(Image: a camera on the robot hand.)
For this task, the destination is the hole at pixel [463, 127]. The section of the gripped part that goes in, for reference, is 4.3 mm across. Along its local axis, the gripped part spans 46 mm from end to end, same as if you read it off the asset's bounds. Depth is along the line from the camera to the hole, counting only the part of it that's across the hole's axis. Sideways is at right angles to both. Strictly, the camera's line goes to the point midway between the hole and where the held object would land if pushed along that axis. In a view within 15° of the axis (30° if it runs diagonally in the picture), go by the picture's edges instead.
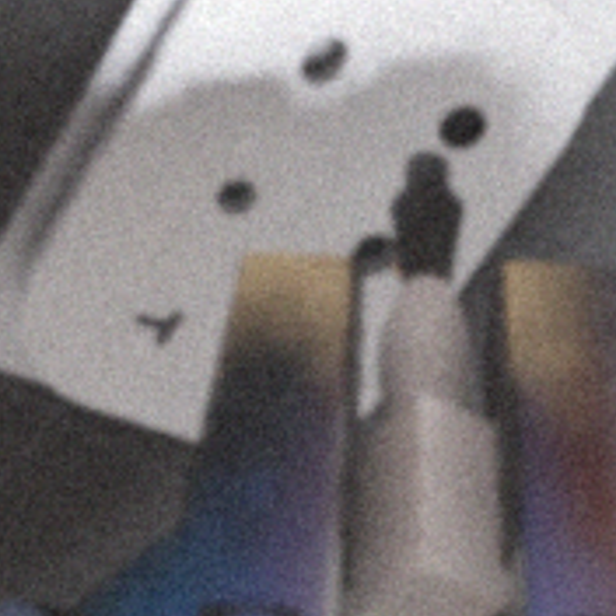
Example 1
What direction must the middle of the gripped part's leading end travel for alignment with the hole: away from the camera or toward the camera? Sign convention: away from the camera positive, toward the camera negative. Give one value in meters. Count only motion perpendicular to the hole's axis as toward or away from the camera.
0.007
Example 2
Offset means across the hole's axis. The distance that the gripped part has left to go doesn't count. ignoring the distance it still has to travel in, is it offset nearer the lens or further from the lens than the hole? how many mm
nearer the lens, 7 mm
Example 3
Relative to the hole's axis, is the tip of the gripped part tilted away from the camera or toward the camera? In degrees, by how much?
5° toward
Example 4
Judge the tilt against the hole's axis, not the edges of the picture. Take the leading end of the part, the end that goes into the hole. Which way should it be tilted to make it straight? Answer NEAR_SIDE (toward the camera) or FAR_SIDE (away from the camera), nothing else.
FAR_SIDE
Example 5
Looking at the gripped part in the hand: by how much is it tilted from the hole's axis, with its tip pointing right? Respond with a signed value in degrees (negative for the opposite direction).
19
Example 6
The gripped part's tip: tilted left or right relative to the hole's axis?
right
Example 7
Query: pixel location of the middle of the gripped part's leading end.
(427,165)
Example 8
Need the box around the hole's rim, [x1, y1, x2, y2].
[440, 106, 485, 148]
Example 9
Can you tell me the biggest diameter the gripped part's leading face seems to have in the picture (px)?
46
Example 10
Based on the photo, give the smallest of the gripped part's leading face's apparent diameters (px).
33
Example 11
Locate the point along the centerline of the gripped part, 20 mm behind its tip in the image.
(426,329)
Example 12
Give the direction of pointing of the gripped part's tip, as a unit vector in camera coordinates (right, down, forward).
[0.03, -0.70, 0.71]
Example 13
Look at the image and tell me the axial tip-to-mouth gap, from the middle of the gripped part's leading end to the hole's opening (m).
0.013
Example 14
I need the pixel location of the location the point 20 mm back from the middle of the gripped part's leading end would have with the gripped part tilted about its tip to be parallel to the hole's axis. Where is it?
(491,286)
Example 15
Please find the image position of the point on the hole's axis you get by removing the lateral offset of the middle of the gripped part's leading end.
(500,189)
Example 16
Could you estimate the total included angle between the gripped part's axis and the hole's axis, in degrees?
20
